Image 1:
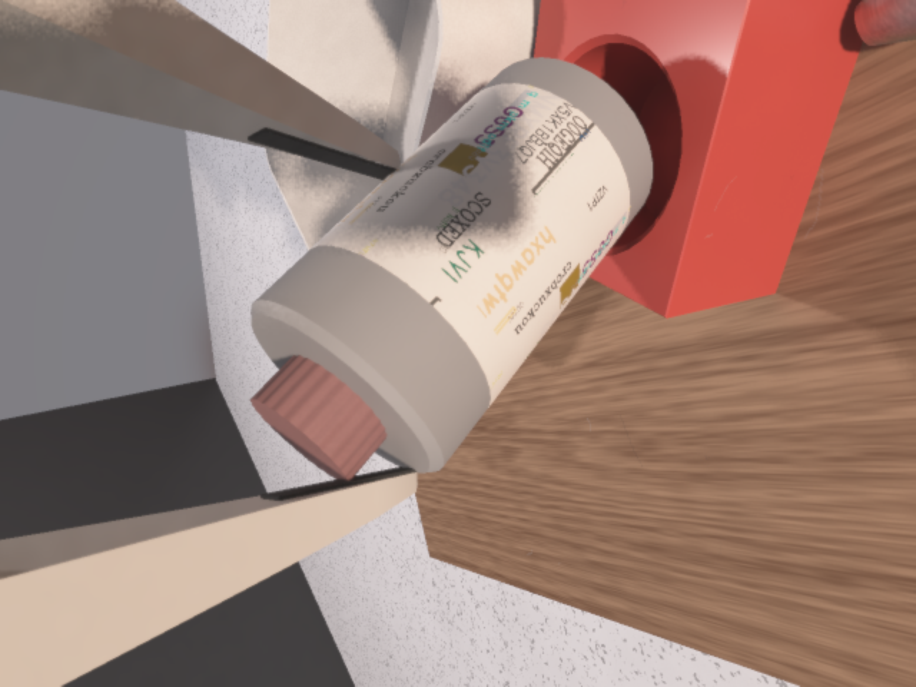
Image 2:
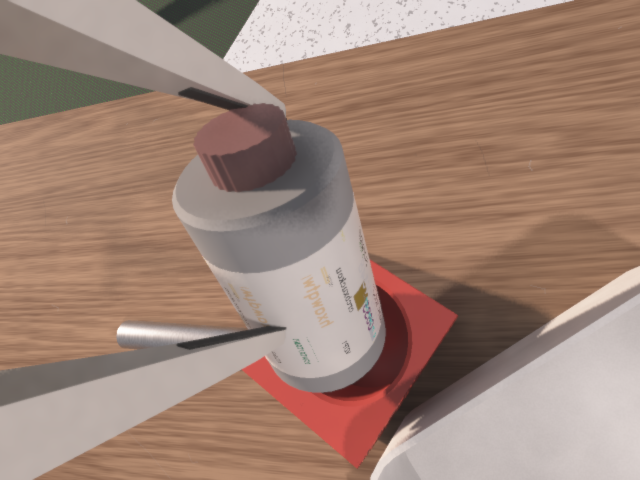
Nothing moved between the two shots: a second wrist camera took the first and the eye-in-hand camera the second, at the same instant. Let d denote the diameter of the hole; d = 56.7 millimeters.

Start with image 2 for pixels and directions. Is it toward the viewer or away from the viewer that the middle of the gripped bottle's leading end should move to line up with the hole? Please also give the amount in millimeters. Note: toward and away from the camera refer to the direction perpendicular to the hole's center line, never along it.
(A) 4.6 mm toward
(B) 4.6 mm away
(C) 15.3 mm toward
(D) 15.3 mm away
A
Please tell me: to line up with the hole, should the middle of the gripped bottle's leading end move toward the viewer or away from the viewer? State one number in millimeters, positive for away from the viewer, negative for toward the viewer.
-4.6
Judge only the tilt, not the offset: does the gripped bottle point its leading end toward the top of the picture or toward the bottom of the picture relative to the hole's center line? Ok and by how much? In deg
down, 34°
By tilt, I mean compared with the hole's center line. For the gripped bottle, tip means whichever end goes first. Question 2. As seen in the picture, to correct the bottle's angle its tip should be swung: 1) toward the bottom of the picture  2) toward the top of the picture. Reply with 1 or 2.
2
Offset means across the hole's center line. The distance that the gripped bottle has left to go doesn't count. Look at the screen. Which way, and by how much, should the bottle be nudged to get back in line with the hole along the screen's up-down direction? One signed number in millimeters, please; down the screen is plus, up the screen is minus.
+1.2 mm
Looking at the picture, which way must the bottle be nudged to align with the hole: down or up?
Down
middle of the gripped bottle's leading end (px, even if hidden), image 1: x=565, y=147
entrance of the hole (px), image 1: x=596, y=151
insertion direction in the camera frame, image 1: [0.86, -0.18, 0.48]
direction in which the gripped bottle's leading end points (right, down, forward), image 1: [0.59, -0.70, 0.40]
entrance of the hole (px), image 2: x=345, y=337
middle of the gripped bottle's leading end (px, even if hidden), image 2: x=326, y=337
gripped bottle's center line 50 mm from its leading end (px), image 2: x=293, y=260
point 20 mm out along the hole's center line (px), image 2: x=333, y=339
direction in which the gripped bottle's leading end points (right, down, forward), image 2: [0.24, 0.70, 0.67]
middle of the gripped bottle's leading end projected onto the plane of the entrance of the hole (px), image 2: x=336, y=336
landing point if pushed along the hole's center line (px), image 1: x=607, y=146
